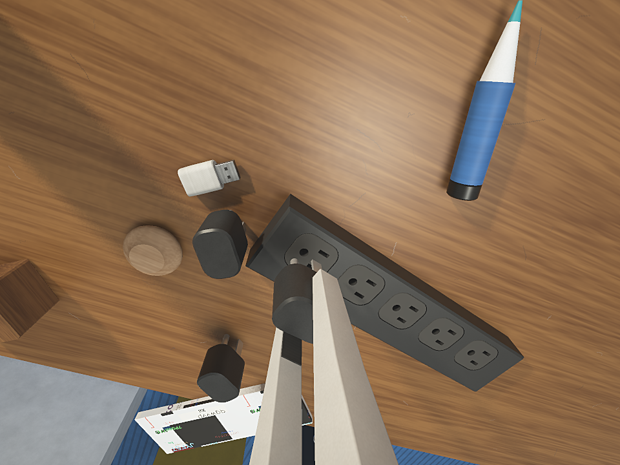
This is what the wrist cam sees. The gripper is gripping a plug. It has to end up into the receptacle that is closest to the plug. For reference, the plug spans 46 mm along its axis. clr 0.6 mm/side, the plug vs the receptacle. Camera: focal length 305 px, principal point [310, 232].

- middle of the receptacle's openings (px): [311, 256]
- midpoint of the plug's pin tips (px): [302, 265]
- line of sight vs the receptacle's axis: 32 degrees
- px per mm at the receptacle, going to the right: 1.6
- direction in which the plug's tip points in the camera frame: [-0.07, -0.47, 0.88]
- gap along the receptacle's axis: 16.3 mm
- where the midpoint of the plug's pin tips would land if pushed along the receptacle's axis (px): [302, 251]
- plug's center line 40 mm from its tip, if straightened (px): [303, 313]
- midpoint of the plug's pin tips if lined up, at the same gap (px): [312, 271]

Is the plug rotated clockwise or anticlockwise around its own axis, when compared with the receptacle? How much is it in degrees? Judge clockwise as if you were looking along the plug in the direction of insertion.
0 degrees

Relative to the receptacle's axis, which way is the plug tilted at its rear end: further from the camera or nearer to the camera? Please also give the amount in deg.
further, 1 degree

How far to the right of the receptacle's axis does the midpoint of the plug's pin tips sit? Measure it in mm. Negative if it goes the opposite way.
-5.6

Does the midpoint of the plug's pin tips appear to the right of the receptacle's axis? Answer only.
no

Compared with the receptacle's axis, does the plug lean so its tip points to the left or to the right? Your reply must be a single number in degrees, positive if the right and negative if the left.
-3

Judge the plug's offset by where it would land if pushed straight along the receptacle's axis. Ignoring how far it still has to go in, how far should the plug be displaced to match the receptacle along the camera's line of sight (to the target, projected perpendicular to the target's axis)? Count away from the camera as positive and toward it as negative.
+4.2 mm

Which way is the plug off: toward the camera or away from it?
Toward the camera, 4.2 mm.
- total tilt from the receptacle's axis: 3 degrees
